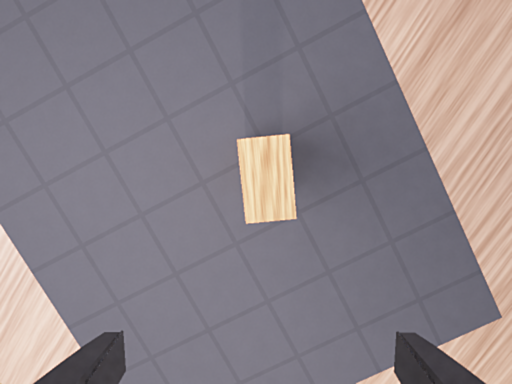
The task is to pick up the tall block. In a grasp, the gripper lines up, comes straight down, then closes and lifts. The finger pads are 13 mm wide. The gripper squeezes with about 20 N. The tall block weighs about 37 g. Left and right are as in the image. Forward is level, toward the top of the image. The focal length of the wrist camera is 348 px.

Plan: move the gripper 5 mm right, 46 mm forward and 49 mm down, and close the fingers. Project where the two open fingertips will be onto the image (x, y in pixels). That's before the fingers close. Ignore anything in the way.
(173, 181) and (368, 180)

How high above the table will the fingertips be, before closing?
80 mm

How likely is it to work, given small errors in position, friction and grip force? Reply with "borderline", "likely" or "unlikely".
likely

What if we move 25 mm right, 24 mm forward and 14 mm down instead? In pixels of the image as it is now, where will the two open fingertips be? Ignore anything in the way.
(212, 259) and (458, 259)

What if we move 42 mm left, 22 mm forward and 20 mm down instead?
(22, 259) and (255, 259)
